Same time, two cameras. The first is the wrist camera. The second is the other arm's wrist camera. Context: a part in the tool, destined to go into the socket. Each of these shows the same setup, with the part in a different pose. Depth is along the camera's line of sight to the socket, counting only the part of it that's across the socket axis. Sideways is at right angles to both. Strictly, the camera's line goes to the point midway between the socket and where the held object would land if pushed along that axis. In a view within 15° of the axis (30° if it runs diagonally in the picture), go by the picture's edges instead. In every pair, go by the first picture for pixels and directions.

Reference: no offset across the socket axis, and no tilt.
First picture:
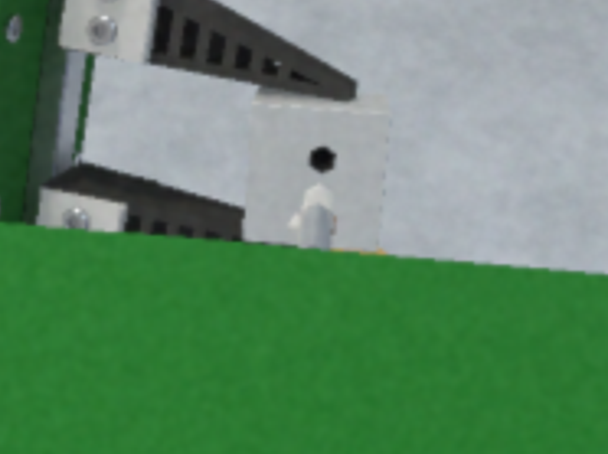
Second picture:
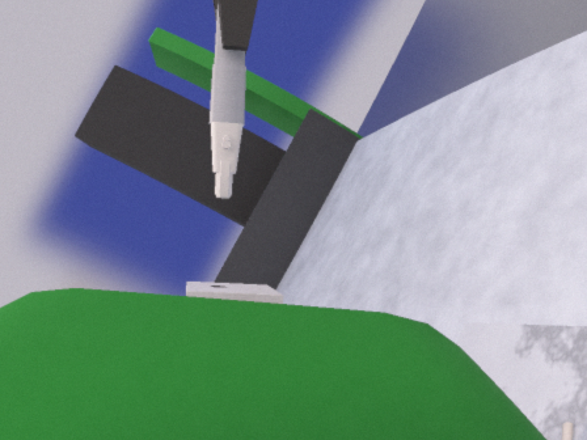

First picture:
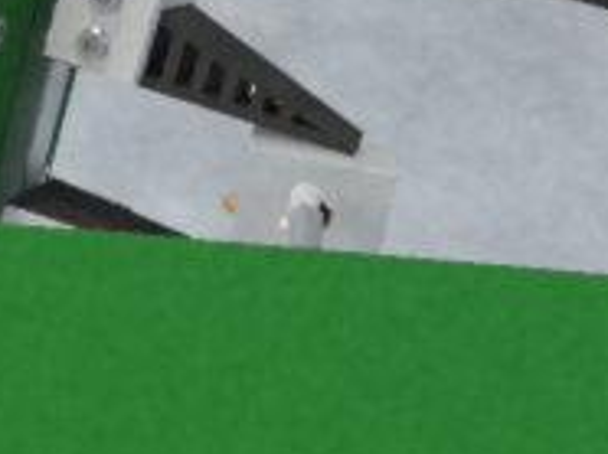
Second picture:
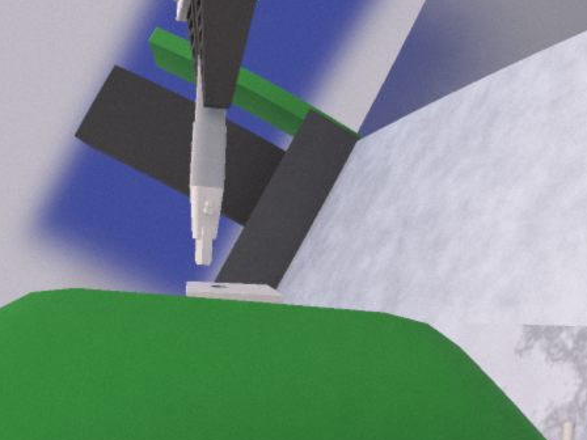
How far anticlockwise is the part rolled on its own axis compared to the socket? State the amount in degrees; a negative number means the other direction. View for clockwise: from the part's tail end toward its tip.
+16

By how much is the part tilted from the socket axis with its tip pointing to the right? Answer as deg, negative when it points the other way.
-1

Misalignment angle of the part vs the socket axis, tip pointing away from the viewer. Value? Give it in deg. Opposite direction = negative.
0

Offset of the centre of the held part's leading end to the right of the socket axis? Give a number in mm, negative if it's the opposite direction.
-2.0

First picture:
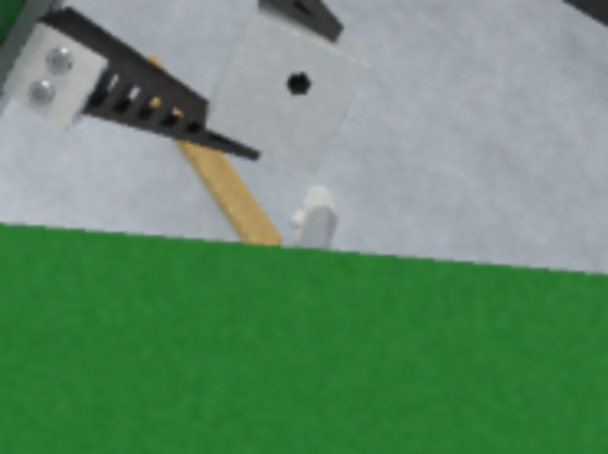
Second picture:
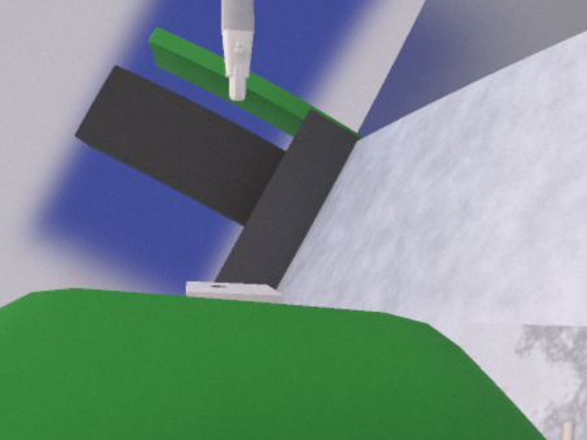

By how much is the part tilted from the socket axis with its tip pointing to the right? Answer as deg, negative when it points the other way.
+4

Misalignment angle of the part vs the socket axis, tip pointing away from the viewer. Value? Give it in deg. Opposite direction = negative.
+6

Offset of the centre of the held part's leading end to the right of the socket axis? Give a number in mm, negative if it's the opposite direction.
+0.1

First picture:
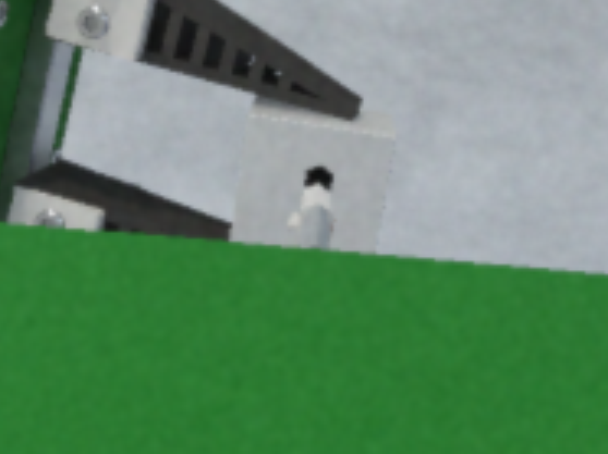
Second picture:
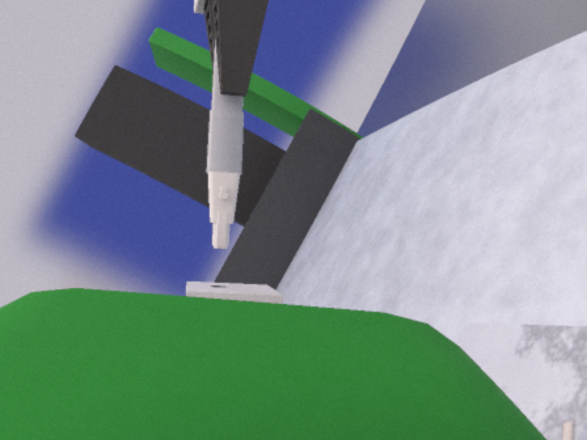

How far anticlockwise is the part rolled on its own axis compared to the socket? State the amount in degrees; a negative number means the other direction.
0

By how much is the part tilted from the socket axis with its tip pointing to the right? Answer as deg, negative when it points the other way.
0

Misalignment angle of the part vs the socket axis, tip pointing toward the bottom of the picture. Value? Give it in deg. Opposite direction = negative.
0

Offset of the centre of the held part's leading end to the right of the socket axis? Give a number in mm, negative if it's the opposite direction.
-0.1

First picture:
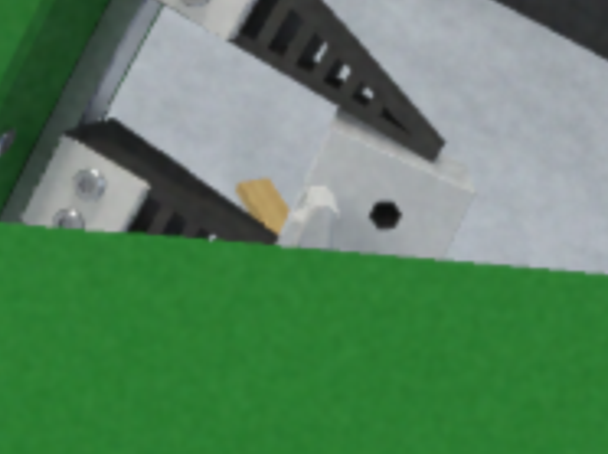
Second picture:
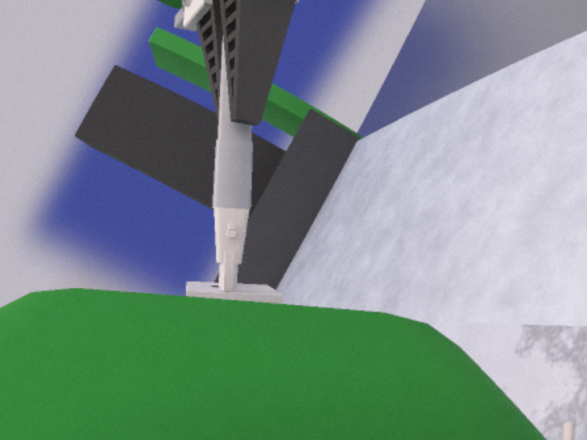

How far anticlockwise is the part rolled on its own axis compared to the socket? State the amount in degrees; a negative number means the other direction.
-1

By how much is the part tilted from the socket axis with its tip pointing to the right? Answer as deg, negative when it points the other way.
-2

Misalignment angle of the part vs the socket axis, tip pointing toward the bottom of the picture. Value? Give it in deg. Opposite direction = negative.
-1

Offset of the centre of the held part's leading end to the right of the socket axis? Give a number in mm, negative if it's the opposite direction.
-10.2

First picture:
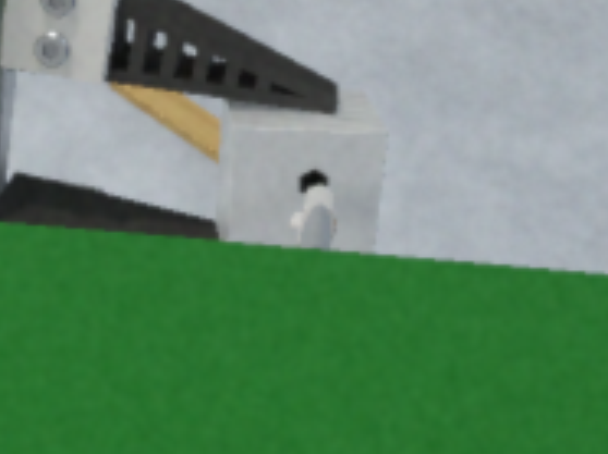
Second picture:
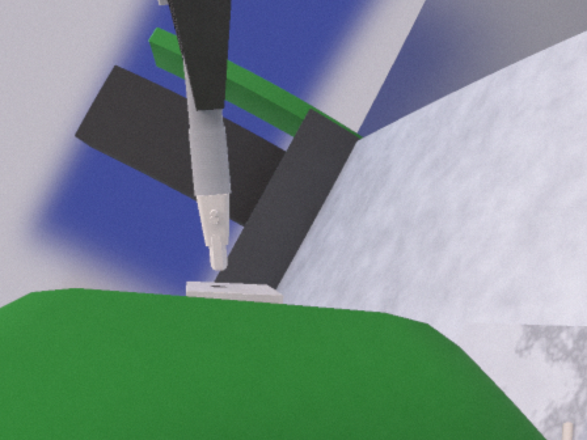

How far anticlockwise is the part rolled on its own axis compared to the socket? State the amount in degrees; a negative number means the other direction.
-6

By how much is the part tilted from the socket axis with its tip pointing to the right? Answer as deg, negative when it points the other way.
+7

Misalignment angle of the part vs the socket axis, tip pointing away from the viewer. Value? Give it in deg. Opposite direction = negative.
+13

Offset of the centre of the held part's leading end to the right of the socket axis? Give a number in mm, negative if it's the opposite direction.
0.0
